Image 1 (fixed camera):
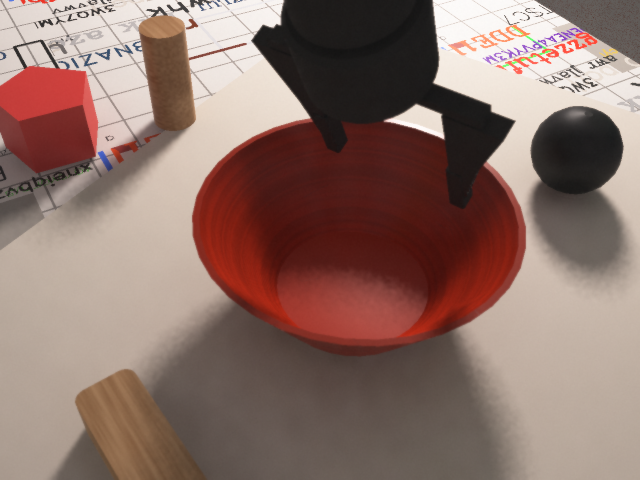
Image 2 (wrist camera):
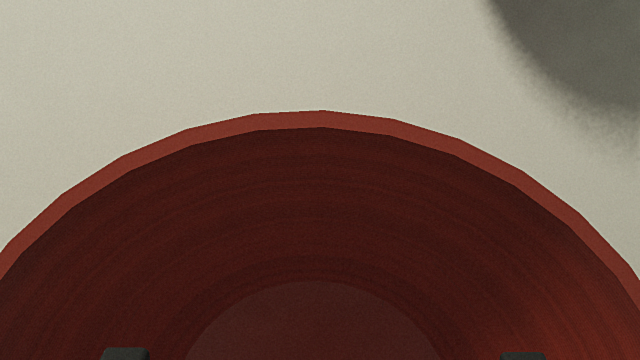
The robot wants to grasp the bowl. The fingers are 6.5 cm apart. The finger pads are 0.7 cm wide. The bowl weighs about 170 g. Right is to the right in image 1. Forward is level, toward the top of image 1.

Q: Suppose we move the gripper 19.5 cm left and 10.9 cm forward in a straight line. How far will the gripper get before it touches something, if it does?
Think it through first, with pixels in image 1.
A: Path of the gripper's tip: (396, 170) to (68, 51)
Height above the table: 6.6 cm to 6.6 cm
Nothing is in the way.
Answer: All the way
